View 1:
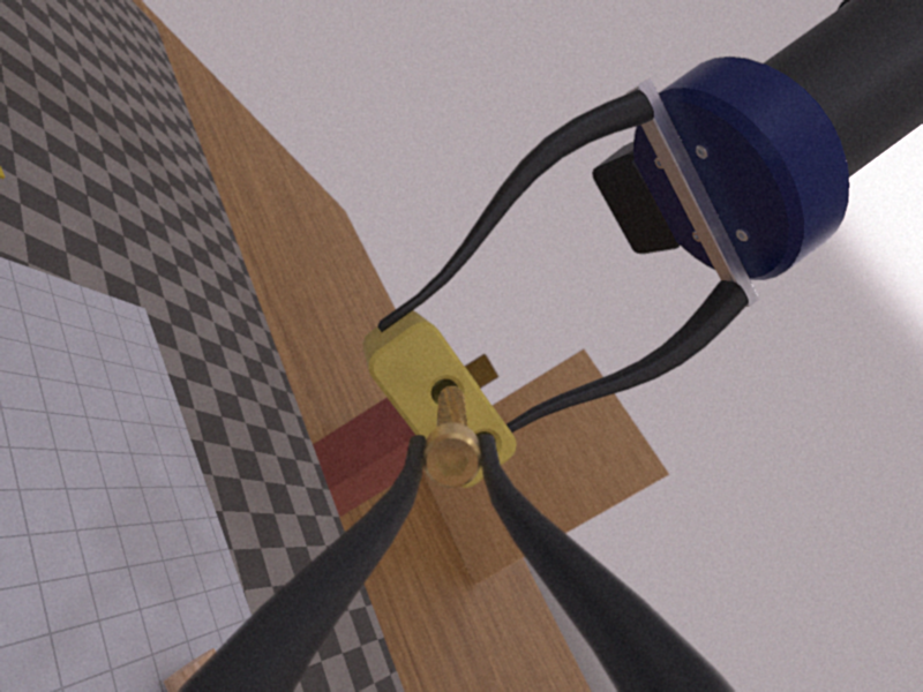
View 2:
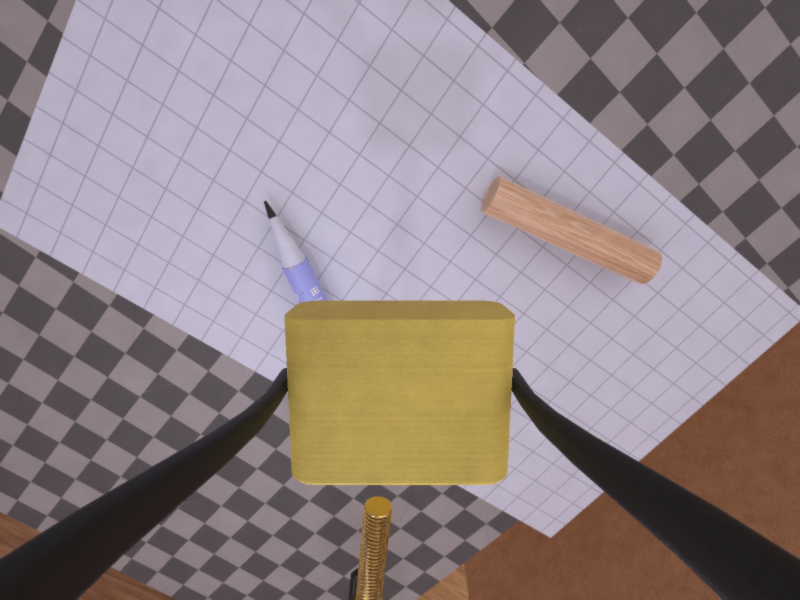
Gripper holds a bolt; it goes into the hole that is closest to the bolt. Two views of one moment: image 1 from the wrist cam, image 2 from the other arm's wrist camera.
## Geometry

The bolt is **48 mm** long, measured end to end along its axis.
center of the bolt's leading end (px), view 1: (451, 398)
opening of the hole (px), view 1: (446, 393)
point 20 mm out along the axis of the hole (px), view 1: (459, 411)
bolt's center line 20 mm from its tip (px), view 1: (451, 419)
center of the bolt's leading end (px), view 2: (378, 505)
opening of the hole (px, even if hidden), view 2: (383, 467)
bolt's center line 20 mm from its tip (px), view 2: (372, 559)
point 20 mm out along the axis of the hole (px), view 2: (384, 532)
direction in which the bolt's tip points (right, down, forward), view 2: [0.10, -0.93, -0.35]
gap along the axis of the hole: 11.5 mm
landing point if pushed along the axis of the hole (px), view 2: (378, 467)
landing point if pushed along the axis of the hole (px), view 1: (444, 389)
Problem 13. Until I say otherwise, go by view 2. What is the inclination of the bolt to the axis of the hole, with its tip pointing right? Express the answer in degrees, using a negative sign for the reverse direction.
5
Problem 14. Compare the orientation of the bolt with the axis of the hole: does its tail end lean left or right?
left
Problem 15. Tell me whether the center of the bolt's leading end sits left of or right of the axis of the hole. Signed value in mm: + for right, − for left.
-1.6
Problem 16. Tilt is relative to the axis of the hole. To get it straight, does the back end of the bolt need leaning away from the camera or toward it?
Toward the camera
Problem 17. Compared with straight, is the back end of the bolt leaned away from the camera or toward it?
Away from the camera
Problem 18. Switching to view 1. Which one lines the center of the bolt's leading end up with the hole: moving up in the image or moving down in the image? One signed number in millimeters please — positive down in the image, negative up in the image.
1.5
